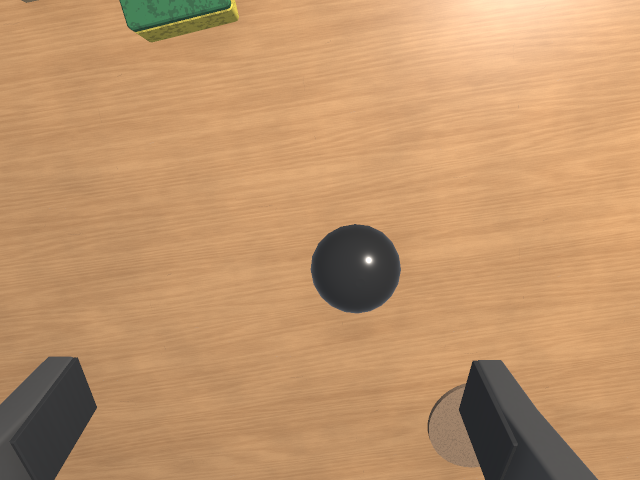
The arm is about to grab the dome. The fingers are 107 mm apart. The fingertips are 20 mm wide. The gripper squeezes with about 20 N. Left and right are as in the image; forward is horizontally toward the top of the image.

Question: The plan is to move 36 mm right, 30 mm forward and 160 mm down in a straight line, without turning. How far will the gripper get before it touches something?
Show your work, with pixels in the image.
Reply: Path of the gripper's tip: (278, 384) to (352, 203)
Height above the table: 196 mm to 36 mm
Nothing is in the way.
Answer: All the way
